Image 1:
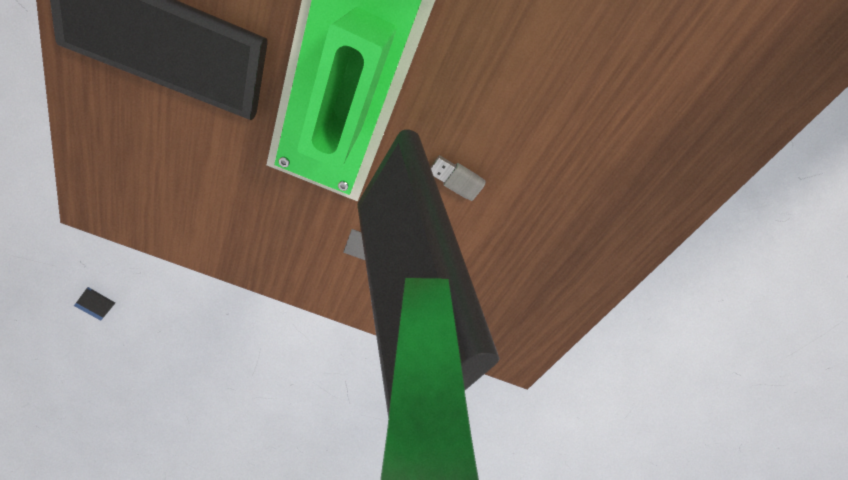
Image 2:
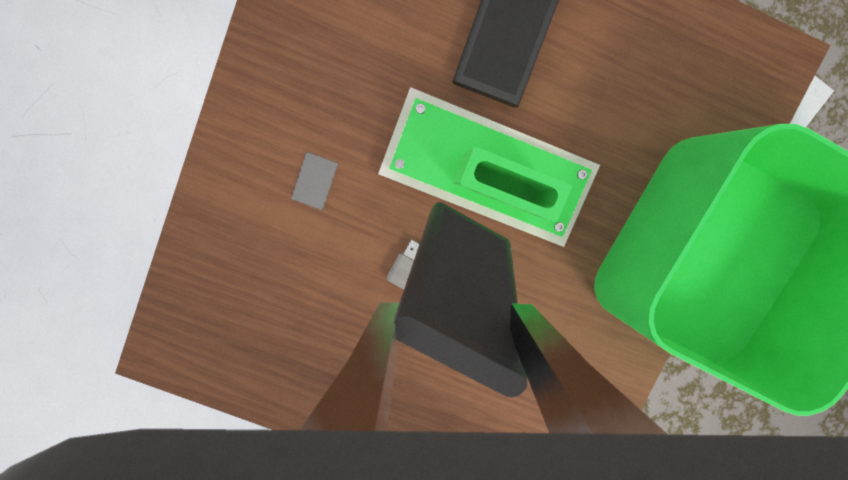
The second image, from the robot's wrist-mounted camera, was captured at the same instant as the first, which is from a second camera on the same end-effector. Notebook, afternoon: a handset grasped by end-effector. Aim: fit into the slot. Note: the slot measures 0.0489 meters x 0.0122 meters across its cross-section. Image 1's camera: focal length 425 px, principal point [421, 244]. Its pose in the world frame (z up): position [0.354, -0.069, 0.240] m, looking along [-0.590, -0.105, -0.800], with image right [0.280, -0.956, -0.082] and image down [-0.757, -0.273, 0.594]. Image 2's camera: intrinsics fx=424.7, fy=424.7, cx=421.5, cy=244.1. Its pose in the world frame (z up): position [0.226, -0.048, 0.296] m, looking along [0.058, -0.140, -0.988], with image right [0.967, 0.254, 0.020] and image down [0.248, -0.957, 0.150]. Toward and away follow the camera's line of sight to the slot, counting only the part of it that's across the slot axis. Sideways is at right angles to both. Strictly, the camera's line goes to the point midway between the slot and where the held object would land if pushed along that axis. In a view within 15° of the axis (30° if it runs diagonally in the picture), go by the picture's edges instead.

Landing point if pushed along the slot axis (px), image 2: [468, 226]
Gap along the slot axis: 10.4 mm
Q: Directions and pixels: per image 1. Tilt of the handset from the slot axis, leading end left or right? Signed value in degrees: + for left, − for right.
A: 19
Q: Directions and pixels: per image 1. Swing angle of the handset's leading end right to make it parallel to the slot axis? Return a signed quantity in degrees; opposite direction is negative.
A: 19
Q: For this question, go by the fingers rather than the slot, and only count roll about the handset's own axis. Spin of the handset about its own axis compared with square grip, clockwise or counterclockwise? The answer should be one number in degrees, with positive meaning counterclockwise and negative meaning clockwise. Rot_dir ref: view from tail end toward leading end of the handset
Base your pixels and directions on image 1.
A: -28
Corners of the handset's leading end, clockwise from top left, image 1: [402, 126], [423, 135], [373, 213], [354, 207]
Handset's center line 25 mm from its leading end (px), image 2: [468, 248]
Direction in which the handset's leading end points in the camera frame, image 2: [0.14, -0.42, 0.90]
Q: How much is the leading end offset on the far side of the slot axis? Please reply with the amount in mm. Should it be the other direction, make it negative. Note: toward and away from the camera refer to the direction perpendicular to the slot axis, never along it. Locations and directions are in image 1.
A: 12.9
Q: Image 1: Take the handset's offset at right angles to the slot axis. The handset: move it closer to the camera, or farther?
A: Closer
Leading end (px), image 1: [386, 173]
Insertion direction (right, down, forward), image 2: [-0.02, -0.15, 0.99]
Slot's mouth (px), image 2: [516, 184]
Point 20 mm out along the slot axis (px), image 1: [323, 120]
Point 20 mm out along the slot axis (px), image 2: [525, 185]
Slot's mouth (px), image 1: [336, 103]
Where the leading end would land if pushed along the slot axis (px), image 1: [390, 163]
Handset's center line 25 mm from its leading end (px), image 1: [395, 210]
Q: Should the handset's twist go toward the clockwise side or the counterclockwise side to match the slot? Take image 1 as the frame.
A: counterclockwise
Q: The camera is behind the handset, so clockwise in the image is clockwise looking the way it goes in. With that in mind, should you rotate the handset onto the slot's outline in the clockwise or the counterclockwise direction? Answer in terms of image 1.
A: Rotate it in the counterclockwise direction.
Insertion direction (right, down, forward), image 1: [0.08, -0.59, 0.80]
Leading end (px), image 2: [470, 228]
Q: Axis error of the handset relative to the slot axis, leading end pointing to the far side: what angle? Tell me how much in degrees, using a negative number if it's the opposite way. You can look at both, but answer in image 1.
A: -1
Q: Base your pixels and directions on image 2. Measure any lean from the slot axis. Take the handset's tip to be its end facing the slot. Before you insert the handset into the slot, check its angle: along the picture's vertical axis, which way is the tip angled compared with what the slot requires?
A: Up
